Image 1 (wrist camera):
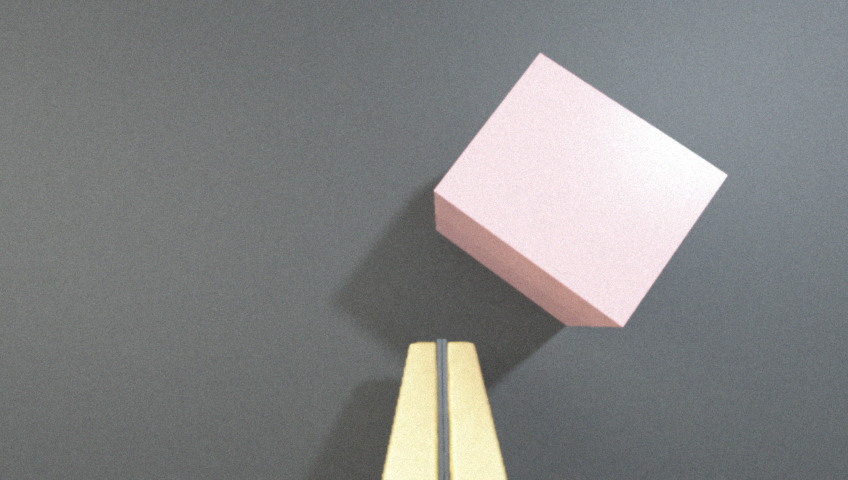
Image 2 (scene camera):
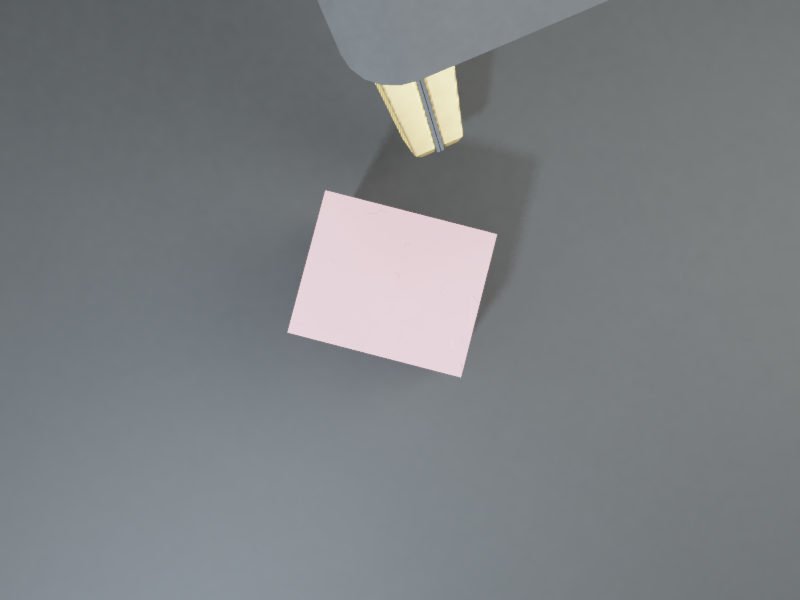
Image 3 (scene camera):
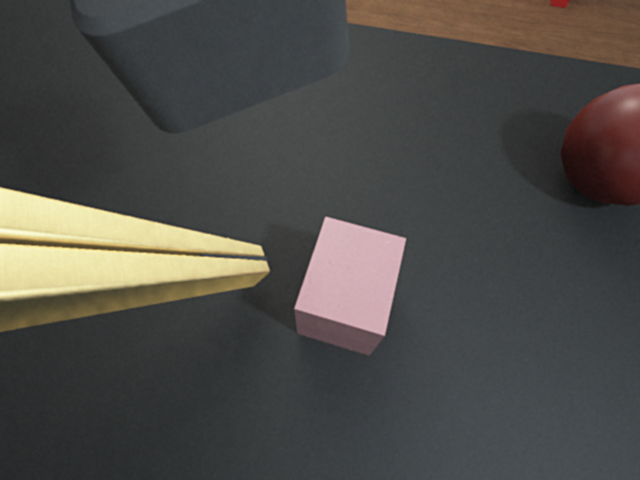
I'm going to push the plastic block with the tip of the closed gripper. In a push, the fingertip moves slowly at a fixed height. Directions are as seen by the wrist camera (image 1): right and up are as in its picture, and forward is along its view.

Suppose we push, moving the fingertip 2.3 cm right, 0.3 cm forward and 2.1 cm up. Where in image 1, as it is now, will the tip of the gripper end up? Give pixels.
(536, 266)

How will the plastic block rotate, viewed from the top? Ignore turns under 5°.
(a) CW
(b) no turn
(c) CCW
c
